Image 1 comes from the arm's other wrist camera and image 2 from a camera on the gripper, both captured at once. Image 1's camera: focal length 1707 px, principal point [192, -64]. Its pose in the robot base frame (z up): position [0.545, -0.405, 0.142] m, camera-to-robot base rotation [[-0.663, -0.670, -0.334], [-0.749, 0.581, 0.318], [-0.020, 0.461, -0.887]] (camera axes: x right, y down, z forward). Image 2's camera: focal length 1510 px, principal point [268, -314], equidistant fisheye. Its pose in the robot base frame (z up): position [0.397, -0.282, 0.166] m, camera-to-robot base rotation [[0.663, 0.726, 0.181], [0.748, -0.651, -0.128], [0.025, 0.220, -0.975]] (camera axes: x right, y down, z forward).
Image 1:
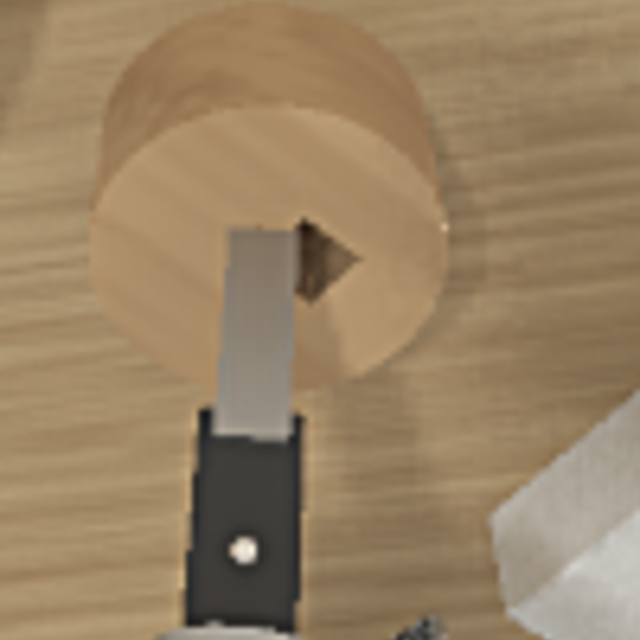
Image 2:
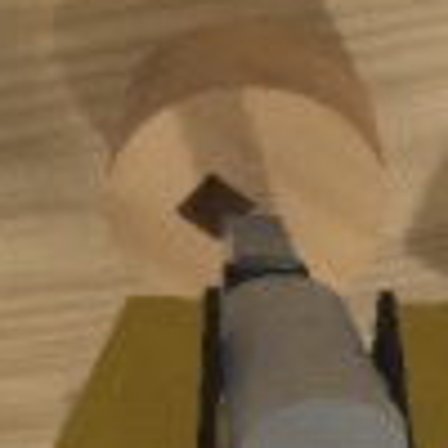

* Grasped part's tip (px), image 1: [261, 246]
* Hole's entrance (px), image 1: [308, 261]
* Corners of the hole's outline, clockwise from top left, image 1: [254, 264], [305, 218], [362, 259], [310, 304]
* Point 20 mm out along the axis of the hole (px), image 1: [318, 419]
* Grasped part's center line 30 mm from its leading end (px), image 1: [242, 582]
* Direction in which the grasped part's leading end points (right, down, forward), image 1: [0.08, -0.74, 0.67]
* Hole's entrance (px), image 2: [214, 207]
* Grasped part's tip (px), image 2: [252, 240]
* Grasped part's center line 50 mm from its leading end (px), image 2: [297, 377]
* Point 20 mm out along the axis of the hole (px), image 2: [213, 309]
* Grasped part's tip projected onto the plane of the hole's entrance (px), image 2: [252, 230]
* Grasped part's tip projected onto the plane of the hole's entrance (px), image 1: [261, 232]

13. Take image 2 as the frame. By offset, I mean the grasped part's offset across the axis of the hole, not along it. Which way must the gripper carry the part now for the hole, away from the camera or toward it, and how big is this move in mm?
Toward the camera, 3 mm.

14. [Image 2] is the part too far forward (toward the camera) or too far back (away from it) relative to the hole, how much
too far back, 3 mm

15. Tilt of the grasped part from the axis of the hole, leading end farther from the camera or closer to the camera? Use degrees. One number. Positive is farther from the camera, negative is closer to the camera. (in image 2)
20

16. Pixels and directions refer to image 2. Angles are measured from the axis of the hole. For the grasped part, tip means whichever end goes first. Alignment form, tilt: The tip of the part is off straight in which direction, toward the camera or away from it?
The tip is off straight by 20° away from the camera.

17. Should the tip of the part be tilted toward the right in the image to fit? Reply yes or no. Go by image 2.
yes

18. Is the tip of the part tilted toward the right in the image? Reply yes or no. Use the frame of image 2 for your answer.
no
